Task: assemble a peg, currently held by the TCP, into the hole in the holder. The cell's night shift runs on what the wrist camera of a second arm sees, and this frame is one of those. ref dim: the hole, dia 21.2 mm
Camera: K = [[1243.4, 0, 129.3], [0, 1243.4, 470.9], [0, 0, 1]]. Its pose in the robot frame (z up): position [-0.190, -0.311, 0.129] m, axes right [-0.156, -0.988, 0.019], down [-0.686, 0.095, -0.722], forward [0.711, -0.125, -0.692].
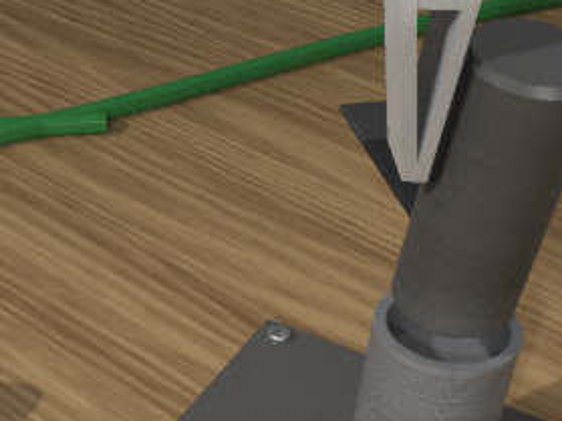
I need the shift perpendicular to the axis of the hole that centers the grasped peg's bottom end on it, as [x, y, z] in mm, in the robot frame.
[3.0, -2.1, 0.0]
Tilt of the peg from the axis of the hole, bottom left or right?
left
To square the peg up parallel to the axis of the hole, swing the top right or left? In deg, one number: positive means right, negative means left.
-4
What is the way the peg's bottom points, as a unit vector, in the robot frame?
[0.10, 0.03, -0.99]
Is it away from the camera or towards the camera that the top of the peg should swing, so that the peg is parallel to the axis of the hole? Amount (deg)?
away, 4°
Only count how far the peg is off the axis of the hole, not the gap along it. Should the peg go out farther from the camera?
Yes
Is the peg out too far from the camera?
No
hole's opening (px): (448, 324)
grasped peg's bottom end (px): (450, 301)
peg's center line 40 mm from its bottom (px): (524, 86)
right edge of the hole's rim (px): (510, 337)
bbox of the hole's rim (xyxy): [385, 288, 511, 363]
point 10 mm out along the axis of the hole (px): (459, 276)
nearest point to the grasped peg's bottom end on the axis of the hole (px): (456, 290)
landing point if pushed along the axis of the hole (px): (442, 336)
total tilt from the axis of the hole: 6°
